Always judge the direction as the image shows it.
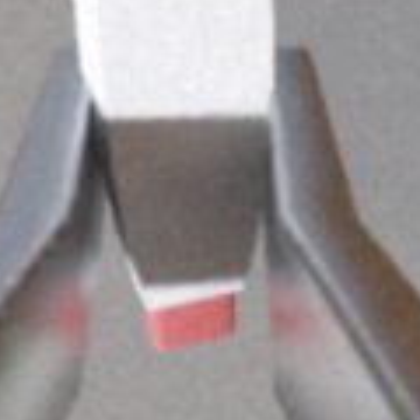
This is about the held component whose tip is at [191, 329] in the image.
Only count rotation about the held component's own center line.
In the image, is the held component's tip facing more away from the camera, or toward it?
away

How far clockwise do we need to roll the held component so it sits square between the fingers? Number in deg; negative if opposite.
17

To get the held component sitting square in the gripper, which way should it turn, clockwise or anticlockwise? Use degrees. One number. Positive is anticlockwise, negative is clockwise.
-17
